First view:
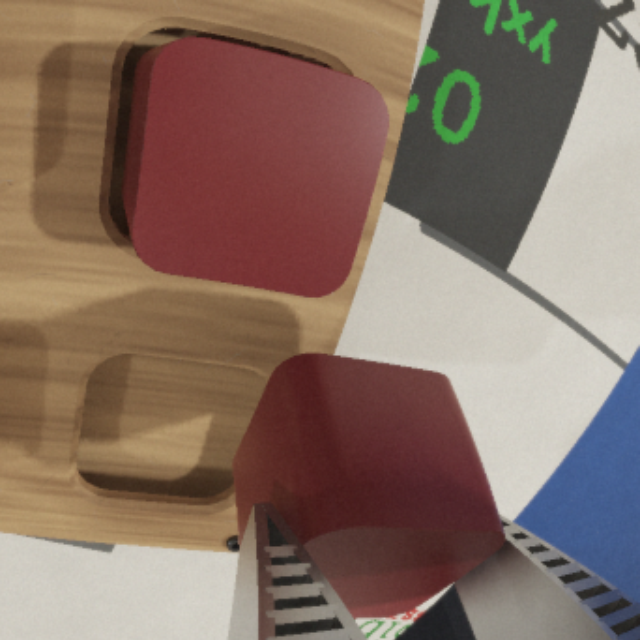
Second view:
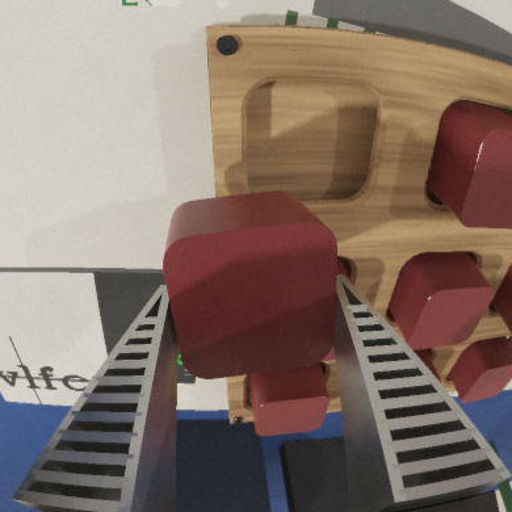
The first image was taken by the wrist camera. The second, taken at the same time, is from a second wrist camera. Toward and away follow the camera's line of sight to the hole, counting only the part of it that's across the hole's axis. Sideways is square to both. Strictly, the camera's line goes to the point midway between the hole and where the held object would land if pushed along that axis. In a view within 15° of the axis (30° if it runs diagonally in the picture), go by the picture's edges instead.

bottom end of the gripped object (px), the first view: (340, 429)
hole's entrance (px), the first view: (171, 443)
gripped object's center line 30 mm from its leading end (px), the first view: (368, 563)
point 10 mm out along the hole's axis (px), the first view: (175, 469)
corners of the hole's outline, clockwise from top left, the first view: (90, 353), (283, 377), (231, 513), (71, 499)
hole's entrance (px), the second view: (316, 148)
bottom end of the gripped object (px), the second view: (240, 256)
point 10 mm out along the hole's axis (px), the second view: (324, 159)
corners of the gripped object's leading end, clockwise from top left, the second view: (167, 204), (300, 188), (303, 303), (187, 318)
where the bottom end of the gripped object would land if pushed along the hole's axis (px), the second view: (233, 218)
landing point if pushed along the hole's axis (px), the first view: (307, 368)
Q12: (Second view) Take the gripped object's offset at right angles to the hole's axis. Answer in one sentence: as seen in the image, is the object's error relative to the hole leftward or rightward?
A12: Its error is leftward.
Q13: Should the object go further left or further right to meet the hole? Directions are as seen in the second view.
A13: right
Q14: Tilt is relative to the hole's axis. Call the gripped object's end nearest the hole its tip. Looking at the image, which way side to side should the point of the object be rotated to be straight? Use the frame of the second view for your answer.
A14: Right
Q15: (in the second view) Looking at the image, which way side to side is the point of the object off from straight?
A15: Left
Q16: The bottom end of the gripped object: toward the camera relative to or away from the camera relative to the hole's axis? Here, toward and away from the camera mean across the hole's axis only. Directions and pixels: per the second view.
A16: away
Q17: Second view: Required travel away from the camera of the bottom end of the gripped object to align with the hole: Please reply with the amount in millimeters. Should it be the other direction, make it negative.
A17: -14.4
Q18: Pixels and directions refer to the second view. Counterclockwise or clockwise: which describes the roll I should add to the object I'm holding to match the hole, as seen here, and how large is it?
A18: Clockwise, 3°.
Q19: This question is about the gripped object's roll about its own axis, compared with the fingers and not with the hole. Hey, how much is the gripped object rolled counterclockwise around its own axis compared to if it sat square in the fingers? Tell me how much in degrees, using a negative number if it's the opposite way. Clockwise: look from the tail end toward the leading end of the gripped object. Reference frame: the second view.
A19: 1
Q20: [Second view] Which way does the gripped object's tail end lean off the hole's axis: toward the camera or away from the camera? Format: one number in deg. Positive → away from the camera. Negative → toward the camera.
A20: -14
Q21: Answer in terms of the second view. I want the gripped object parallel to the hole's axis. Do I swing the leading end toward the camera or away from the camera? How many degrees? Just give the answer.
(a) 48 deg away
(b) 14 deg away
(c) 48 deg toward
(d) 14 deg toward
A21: d
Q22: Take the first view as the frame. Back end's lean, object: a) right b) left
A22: b
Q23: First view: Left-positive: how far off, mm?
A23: -38.7 mm
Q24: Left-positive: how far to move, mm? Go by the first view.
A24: 38.7 mm
